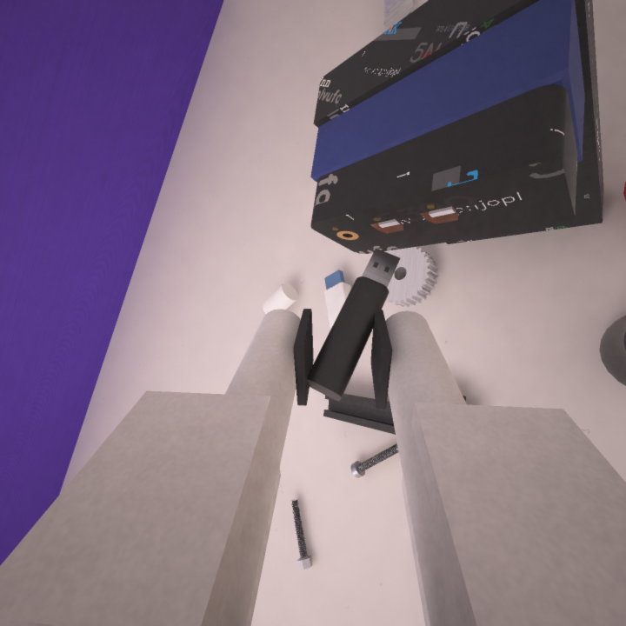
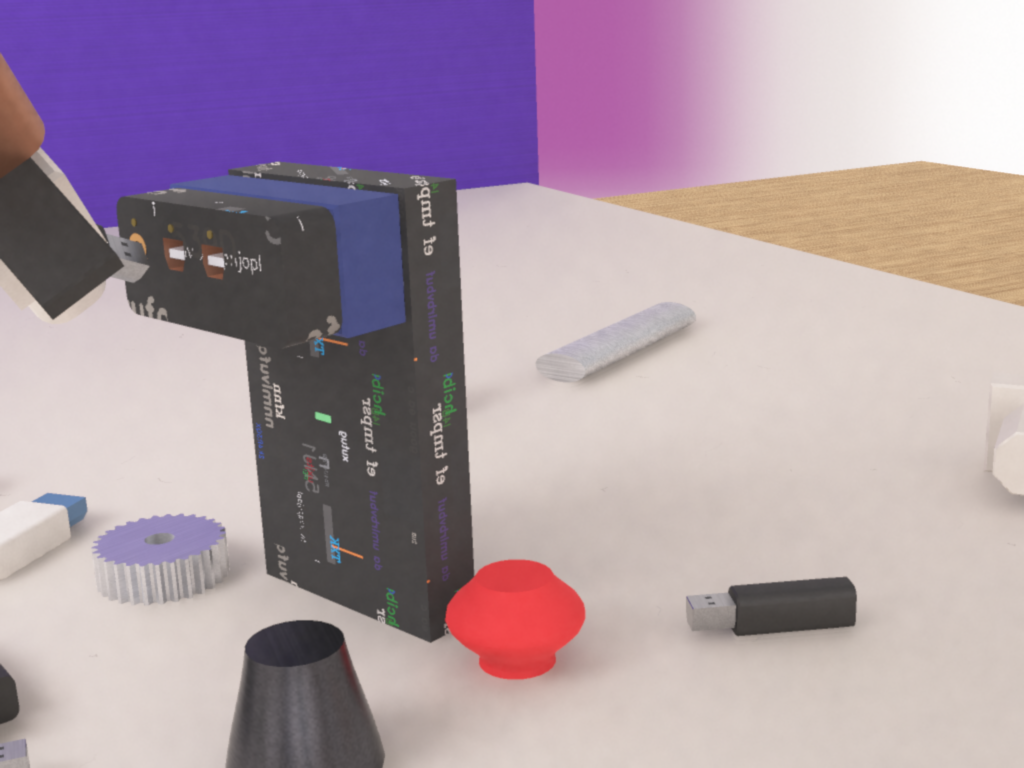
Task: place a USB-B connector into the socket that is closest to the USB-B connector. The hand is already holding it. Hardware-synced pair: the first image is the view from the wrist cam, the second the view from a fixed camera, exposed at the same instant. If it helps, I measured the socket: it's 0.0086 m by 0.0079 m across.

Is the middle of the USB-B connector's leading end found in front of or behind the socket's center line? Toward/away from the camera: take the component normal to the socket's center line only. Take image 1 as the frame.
Behind

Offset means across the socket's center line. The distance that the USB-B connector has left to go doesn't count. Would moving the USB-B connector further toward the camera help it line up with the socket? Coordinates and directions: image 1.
Yes

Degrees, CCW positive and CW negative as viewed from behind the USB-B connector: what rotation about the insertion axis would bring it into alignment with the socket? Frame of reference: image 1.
39.3°

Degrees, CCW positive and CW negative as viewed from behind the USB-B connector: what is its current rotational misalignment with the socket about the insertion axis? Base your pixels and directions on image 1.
-39.3°

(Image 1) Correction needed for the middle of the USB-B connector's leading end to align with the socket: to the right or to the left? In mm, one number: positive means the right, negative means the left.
-0.3

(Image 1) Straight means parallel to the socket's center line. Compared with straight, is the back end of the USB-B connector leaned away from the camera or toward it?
Toward the camera

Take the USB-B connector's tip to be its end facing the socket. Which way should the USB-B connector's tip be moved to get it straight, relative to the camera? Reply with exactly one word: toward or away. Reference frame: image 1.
toward
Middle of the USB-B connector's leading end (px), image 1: (385, 259)
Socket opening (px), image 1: (388, 227)
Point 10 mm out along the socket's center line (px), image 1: (385, 257)
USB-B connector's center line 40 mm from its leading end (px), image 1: (331, 373)
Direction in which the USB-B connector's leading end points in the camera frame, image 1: [0.45, -0.83, 0.34]
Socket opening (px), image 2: (174, 254)
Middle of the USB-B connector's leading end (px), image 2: (139, 264)
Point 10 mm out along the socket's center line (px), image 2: (140, 261)
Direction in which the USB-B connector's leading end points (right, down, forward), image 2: [0.67, 0.16, 0.72]
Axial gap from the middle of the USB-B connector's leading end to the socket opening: 10.2 mm
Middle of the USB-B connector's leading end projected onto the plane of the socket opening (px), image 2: (174, 257)
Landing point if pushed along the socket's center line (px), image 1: (389, 228)
